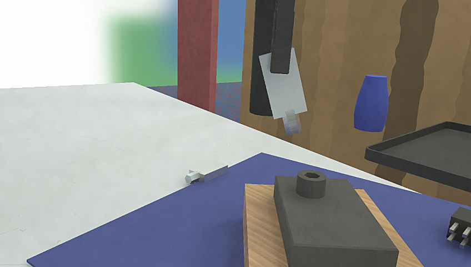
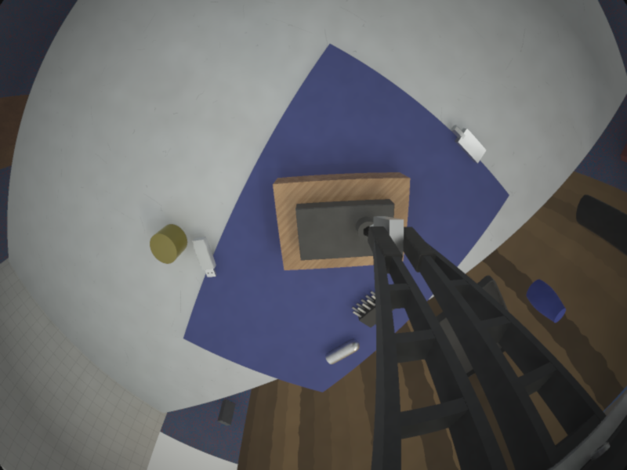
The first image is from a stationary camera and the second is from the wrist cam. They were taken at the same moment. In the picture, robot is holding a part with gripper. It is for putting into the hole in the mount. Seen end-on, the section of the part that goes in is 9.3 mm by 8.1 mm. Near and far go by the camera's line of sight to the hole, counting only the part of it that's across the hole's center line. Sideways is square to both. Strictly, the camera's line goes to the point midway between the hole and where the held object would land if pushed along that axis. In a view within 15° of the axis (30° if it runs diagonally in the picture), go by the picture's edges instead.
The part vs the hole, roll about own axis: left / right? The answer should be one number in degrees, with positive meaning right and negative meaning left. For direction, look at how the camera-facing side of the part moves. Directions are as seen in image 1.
-1
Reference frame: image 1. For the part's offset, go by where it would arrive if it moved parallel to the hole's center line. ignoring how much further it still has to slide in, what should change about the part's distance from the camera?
make it farther
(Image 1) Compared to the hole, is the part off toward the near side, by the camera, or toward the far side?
Toward the near side, 3.6 mm.
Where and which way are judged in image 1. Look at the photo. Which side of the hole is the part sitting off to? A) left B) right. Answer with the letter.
A
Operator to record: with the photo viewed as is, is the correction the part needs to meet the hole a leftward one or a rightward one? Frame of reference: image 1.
Rightward
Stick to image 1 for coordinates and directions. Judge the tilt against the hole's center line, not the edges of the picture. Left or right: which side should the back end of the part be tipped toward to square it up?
Right
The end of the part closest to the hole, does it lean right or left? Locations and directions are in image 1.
It leans right.
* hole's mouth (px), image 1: (312,175)
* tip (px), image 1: (294,132)
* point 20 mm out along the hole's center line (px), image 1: (315,143)
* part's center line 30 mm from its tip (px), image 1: (282,82)
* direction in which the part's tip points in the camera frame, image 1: [0.26, 0.93, 0.27]
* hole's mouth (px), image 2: (368,231)
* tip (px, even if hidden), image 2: (375,229)
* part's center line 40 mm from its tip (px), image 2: (392,236)
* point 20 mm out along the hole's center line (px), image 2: (373,242)
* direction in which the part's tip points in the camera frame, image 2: [0.02, -0.12, 0.99]
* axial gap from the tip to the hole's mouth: 26.5 mm
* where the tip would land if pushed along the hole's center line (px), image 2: (367,216)
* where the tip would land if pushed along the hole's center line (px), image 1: (289,174)
